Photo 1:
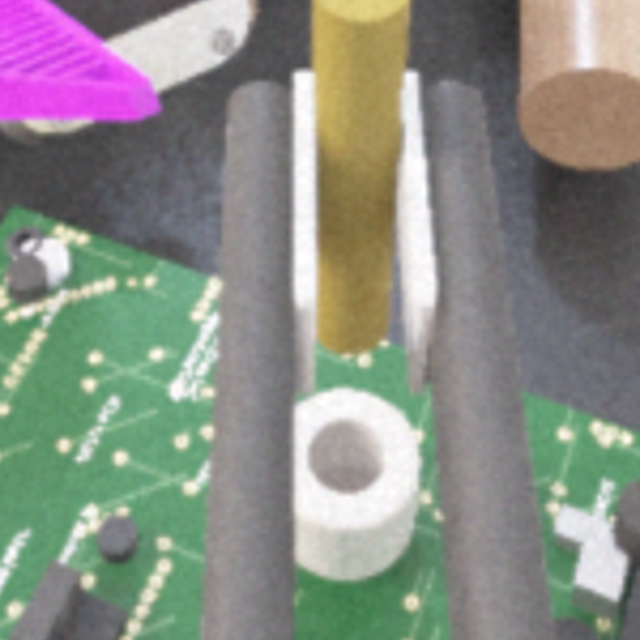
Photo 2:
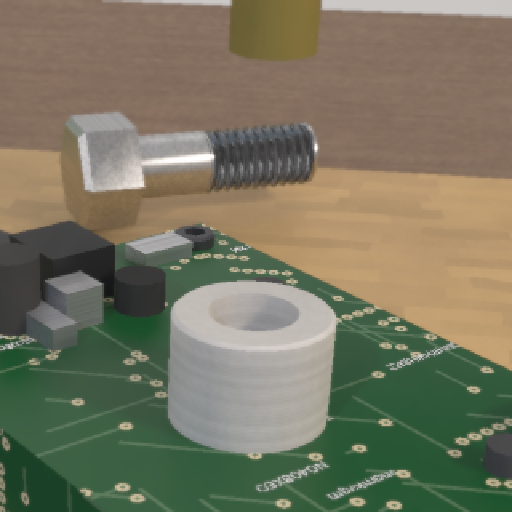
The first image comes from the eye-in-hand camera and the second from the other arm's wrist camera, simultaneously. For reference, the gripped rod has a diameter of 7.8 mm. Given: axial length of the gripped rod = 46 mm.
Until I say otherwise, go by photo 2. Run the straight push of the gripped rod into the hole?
Yes. It's lined up and straight, so push it straight in.
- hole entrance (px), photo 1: (346, 455)
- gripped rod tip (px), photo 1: (350, 321)
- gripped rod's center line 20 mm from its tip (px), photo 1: (354, 192)
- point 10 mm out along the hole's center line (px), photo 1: (348, 405)
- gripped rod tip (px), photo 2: (273, 49)
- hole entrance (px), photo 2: (253, 311)
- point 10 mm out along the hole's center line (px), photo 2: (260, 214)
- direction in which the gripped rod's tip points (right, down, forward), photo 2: [0.00, 0.87, 0.50]
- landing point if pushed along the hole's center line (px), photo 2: (255, 311)
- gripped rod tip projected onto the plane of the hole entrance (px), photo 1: (345, 456)
